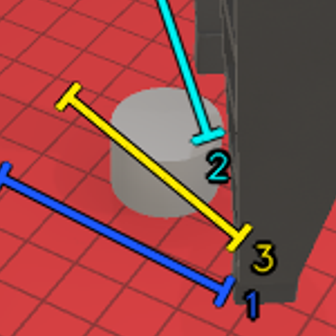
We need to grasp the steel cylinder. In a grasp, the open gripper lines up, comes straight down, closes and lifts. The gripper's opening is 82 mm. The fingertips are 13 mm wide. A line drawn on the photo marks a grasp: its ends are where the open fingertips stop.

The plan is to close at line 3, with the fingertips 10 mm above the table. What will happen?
It's held firmly, and lifts cleanly.
